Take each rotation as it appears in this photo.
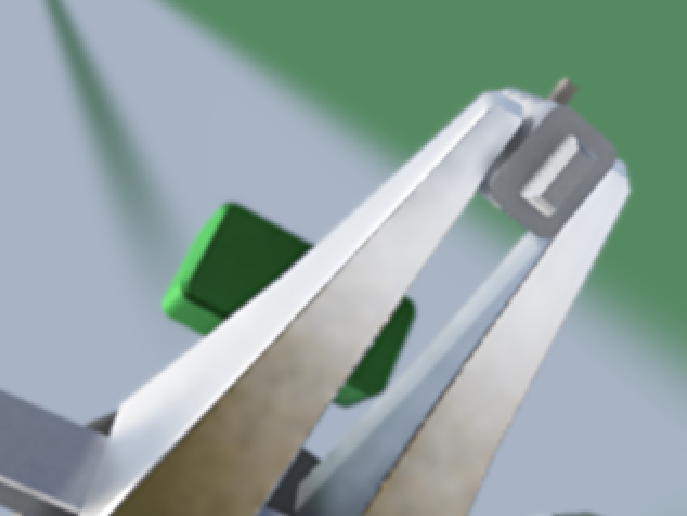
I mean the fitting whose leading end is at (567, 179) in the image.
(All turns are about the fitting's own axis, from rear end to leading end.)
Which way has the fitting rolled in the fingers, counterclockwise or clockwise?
Clockwise
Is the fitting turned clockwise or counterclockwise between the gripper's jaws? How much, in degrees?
Clockwise, 10.7 degrees
